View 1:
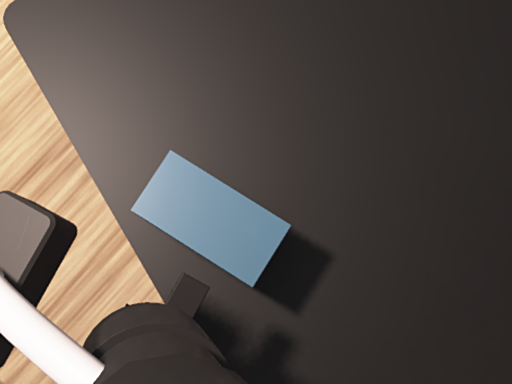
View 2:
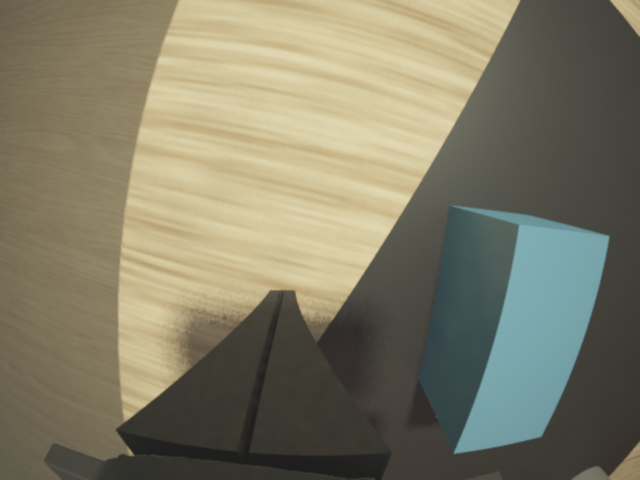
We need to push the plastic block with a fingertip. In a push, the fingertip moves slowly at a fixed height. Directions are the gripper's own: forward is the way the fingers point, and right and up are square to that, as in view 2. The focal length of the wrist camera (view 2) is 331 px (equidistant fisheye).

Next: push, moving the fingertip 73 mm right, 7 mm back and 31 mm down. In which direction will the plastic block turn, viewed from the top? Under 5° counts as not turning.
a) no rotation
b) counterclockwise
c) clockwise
b

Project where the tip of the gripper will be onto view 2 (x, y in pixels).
(465, 372)

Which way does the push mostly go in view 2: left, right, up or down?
right

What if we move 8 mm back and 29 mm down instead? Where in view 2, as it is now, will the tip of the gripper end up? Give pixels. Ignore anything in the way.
(285, 379)

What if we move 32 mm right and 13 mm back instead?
(381, 330)
